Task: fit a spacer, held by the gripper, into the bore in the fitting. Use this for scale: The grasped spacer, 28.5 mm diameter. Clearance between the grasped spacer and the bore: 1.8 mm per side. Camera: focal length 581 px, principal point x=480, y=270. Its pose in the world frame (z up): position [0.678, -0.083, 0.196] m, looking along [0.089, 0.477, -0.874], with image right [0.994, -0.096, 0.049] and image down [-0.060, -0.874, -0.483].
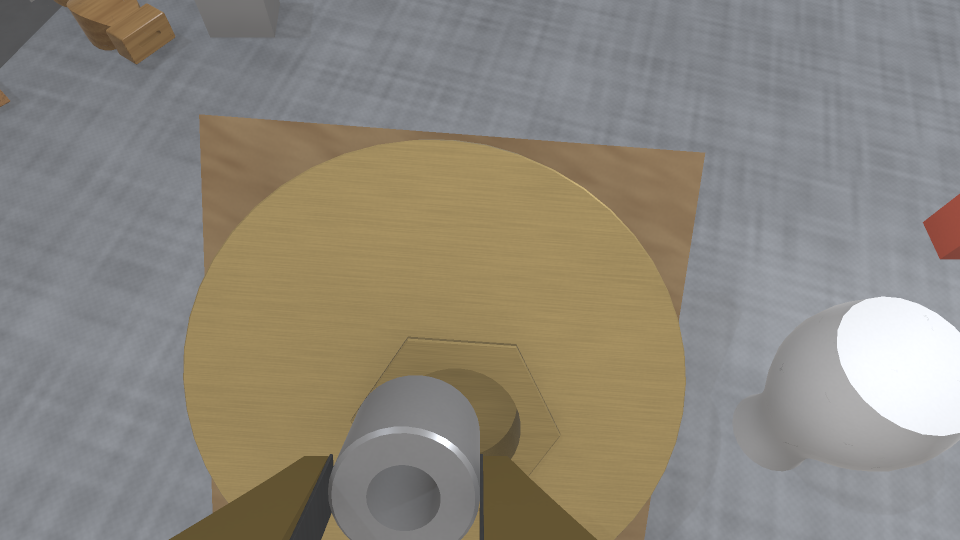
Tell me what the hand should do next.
Move the spacer 9 mm to the right and 3 mm away from the viewer. Then push it straight in.

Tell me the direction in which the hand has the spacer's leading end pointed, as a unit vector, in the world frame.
[0.10, 0.66, -0.74]

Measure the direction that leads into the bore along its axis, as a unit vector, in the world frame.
[0.10, 0.66, -0.74]

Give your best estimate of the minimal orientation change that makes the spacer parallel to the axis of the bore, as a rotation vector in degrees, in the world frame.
[0, 0, 0]

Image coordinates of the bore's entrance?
x=455, y=429

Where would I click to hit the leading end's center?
x=417, y=433

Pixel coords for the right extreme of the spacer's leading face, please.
x=479, y=442

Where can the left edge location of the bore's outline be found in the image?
x=391, y=420

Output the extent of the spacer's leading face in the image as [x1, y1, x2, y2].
[354, 375, 479, 489]

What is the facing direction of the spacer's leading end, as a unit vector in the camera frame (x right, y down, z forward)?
[0.00, -0.23, 0.97]

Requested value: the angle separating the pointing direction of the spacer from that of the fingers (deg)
0.0

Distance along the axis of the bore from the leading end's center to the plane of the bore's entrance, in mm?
11 mm

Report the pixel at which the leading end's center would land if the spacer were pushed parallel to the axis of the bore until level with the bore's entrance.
x=421, y=411

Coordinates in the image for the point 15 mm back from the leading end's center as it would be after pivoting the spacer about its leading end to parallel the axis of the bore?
x=409, y=471

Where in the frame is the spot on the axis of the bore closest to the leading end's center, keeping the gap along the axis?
x=453, y=452
